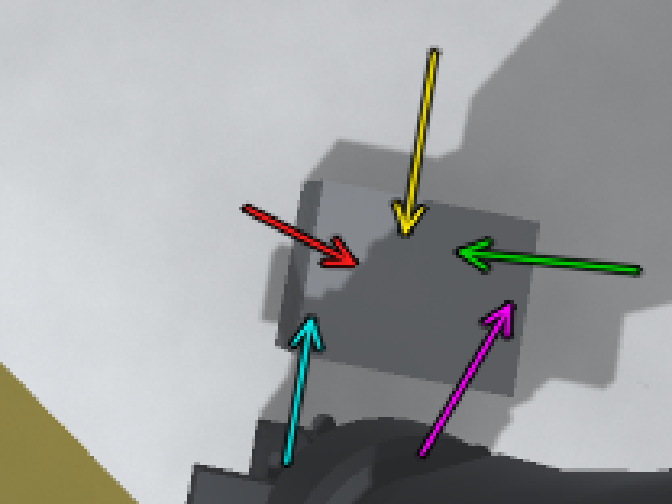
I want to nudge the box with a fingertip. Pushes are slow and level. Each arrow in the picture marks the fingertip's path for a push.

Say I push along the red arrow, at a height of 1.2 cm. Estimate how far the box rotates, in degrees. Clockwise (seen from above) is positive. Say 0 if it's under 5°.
0
